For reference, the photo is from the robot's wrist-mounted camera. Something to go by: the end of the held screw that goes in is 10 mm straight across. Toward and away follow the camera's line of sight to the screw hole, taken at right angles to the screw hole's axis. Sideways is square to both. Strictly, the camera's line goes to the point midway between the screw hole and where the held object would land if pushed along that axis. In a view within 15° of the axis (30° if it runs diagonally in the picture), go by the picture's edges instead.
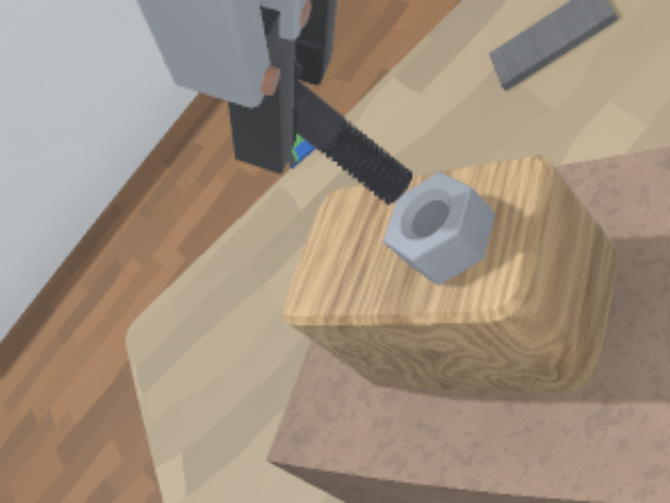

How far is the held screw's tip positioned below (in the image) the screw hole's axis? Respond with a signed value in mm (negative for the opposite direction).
0.0
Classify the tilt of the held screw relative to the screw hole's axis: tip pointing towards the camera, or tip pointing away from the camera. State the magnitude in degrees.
20° towards
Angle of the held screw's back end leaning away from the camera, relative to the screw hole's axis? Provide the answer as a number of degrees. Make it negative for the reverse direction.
20
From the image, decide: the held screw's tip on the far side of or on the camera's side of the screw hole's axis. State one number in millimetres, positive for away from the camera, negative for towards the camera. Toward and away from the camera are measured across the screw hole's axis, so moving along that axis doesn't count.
0.0
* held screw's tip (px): [399, 188]
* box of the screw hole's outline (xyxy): [407, 195, 444, 233]
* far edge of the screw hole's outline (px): [415, 204]
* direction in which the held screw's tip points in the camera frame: [0.78, 0.61, 0.16]
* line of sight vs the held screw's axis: 72°
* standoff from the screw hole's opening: 11.1 mm
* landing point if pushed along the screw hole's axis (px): [425, 214]
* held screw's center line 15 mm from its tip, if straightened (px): [361, 151]
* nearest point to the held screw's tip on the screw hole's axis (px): [399, 188]
